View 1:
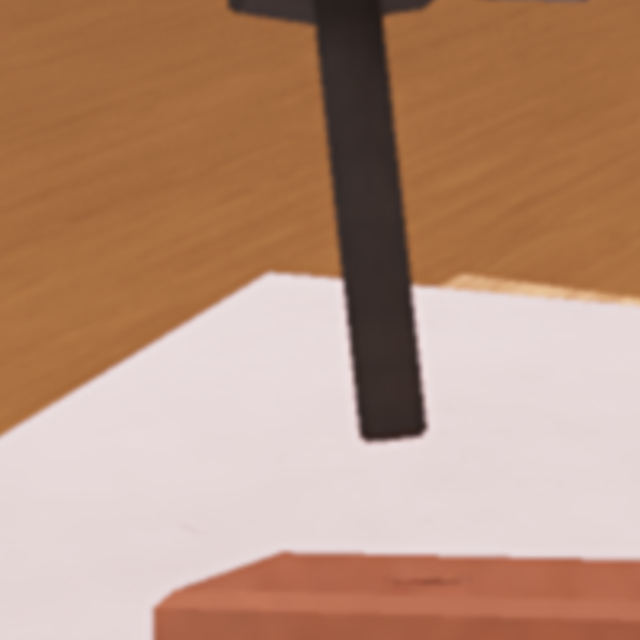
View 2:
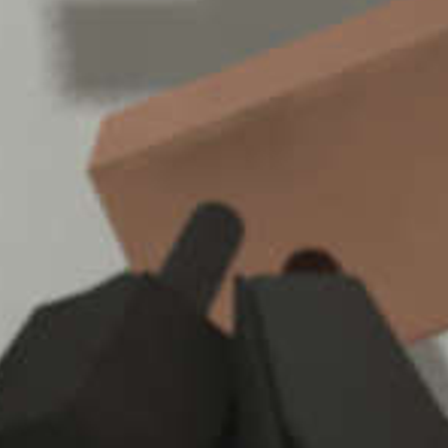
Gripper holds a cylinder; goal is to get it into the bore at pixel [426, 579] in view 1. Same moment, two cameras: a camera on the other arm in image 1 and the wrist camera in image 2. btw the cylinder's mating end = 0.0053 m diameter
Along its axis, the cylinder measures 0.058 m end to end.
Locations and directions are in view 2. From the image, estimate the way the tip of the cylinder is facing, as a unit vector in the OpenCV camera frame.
[0.28, -0.18, 0.94]
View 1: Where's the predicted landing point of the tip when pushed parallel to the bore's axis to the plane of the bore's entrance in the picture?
(393, 561)
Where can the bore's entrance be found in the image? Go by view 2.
(311, 278)
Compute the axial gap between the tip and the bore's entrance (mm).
8.9 mm
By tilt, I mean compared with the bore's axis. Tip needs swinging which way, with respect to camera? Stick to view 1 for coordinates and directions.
Away from the camera.
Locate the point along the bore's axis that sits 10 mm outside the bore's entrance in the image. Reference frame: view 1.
(427, 433)
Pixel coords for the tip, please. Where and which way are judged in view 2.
(216, 227)
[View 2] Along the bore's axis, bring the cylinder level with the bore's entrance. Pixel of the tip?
(220, 194)
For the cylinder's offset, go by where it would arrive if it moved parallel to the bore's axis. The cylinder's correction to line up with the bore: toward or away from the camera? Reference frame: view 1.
Toward
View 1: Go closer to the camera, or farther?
Closer.
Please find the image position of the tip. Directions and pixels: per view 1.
(394, 440)
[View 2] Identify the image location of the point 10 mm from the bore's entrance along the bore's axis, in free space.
(313, 319)
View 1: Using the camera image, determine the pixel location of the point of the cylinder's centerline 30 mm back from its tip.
(351, 46)
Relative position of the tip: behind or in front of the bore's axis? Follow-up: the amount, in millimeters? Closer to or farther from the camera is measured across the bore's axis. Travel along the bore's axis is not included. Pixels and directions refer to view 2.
in front, 7.8 mm
